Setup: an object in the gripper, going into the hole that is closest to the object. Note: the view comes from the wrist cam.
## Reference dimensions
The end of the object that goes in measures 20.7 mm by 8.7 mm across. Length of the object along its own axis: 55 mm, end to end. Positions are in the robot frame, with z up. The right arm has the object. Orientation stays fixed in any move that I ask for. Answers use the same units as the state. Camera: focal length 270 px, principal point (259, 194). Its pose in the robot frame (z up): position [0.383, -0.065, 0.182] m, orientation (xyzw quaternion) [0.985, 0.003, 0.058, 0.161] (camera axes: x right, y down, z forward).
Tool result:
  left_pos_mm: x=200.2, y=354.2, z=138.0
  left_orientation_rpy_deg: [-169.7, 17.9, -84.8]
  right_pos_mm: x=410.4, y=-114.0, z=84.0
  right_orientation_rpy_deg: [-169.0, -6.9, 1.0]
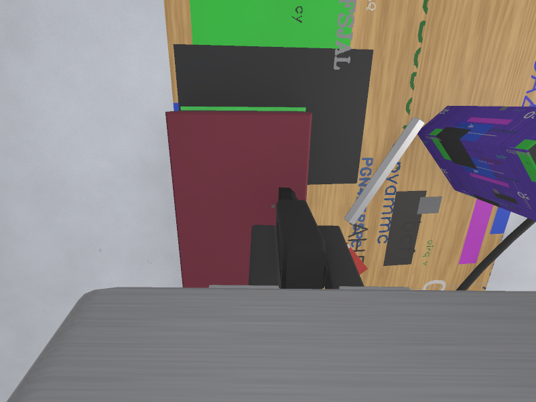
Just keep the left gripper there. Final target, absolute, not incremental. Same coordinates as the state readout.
x=200.2, y=354.2, z=138.0
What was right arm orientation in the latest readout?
[-169.0, -6.9, 1.0]
